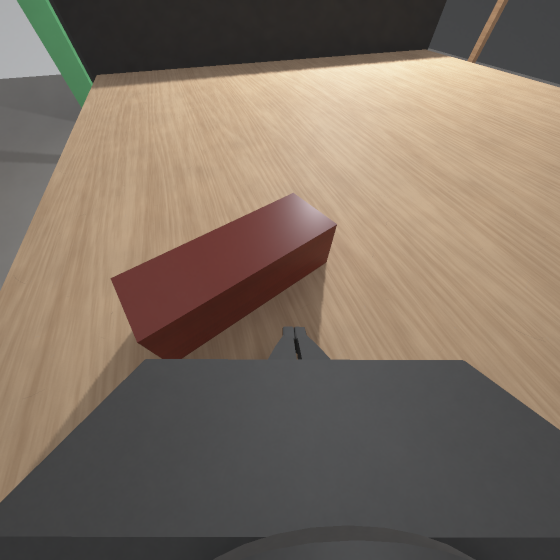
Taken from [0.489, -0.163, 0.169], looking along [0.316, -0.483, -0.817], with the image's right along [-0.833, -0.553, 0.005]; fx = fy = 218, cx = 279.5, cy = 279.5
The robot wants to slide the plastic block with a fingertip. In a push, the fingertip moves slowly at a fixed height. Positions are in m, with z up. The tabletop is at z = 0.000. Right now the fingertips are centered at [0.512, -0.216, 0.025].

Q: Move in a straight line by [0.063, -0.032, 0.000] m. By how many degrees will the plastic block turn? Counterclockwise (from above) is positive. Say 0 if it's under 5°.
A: 13
